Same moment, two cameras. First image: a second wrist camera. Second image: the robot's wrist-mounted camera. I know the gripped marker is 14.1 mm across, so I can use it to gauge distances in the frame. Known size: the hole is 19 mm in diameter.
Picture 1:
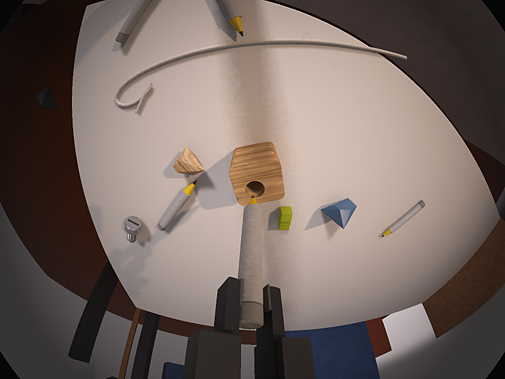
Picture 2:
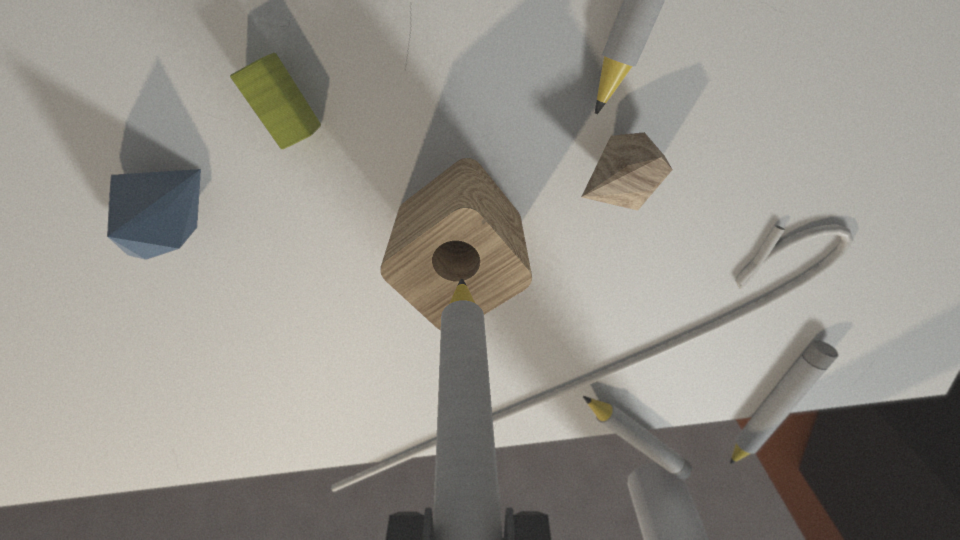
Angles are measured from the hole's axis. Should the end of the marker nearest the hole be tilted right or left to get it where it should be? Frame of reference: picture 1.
left

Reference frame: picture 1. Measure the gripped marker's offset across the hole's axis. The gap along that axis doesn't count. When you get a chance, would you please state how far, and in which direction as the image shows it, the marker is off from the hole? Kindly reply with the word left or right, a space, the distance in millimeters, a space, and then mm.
left 2 mm

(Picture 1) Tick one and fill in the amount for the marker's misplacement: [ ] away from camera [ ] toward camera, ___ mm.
Toward camera, 1 mm

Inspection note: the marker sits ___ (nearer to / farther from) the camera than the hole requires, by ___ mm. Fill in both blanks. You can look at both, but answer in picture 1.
Nearer to, 1 mm

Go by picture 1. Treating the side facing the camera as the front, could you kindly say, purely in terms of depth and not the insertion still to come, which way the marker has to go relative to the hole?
Toward the back
